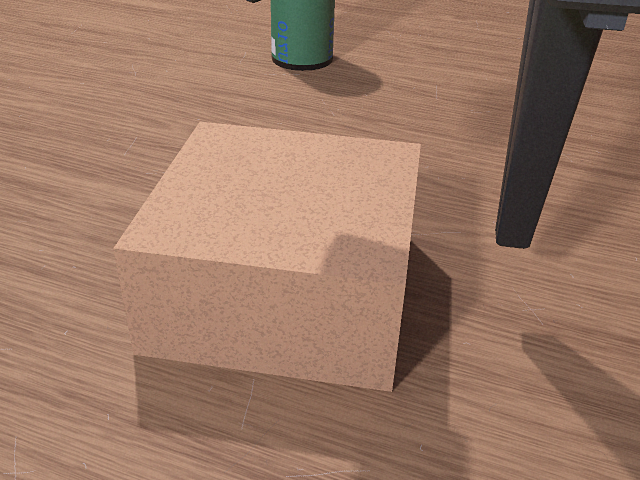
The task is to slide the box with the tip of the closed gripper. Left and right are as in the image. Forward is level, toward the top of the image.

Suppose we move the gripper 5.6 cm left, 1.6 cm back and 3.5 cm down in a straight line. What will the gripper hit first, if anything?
The box
